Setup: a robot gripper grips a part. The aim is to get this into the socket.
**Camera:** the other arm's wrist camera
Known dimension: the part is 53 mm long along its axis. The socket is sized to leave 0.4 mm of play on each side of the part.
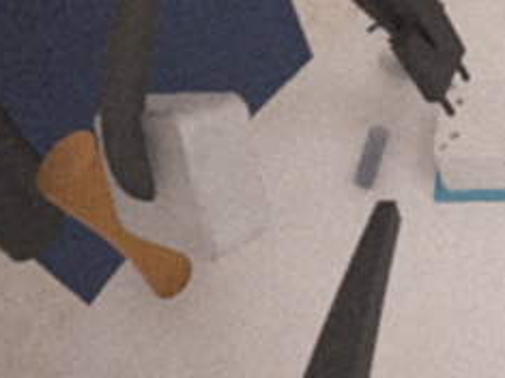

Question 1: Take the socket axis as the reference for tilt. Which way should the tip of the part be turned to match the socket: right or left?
Left

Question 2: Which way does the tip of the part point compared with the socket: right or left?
Right

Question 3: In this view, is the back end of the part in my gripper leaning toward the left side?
Yes

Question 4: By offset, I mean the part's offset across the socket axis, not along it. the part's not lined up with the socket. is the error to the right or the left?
to the right

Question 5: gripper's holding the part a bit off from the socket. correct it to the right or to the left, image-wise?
to the left

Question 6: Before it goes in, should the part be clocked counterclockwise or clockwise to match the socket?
counterclockwise
